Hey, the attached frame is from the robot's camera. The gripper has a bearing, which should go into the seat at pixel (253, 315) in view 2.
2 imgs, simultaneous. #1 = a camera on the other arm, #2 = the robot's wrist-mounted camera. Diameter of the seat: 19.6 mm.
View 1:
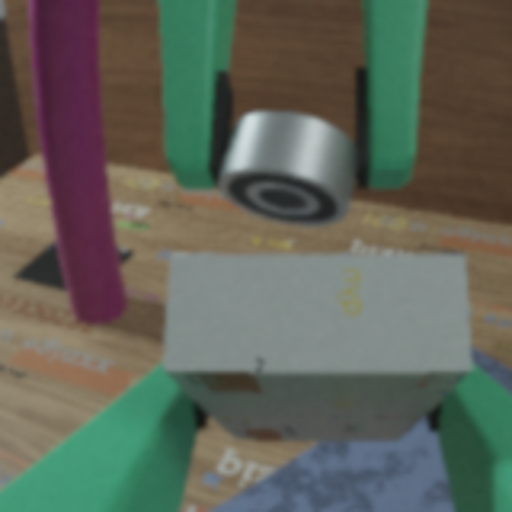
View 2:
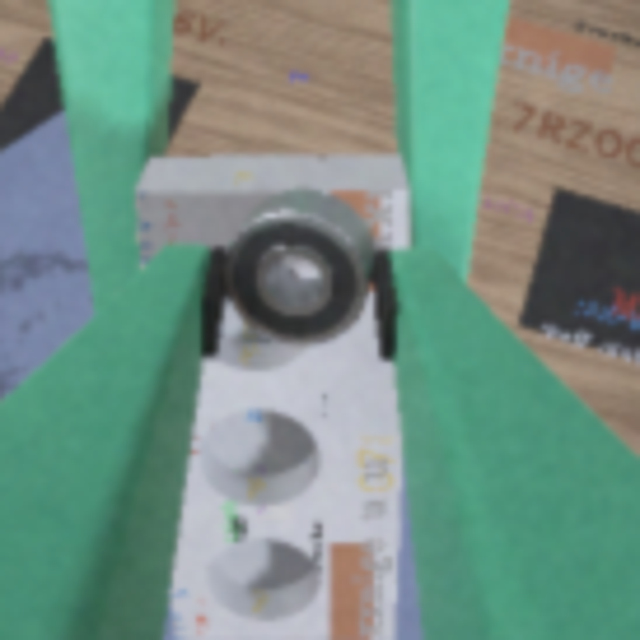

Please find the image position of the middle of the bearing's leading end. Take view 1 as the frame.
[282, 199]

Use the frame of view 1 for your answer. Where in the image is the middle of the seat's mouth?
[337, 297]

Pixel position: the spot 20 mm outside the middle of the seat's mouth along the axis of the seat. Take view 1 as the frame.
[336, 182]

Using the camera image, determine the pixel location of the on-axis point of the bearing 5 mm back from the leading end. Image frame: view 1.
[289, 168]

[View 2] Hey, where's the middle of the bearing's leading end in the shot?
[307, 254]

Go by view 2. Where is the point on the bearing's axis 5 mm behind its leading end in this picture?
[300, 269]

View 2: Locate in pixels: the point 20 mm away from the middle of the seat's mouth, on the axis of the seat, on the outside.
[246, 382]

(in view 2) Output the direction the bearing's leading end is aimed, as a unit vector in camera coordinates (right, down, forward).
[0.18, -0.25, 0.95]

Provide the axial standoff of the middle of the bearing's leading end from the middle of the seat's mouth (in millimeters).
10.2

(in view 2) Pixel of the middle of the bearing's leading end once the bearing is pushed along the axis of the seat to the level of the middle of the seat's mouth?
[307, 226]

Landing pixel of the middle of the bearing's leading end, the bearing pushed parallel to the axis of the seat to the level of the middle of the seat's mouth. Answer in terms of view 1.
[281, 266]

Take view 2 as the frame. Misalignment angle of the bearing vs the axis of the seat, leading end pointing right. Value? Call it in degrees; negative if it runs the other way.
11

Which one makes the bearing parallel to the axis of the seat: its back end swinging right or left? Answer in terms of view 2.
right

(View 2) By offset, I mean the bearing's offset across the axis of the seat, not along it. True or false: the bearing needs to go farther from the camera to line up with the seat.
True

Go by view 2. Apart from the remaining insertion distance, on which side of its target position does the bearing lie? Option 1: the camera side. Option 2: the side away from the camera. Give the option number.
1
